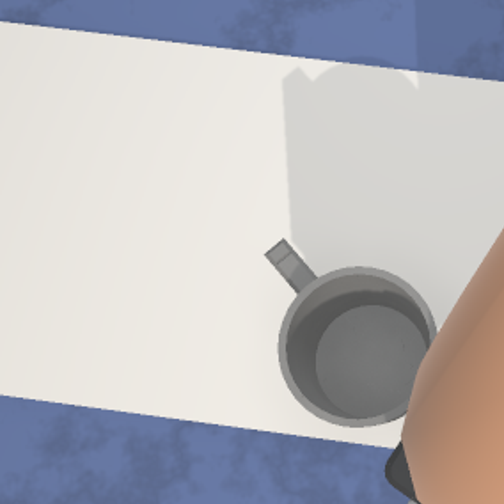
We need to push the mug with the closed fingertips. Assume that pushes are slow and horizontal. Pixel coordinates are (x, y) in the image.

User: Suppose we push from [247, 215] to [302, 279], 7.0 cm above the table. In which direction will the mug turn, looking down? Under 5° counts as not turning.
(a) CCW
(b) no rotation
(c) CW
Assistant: b
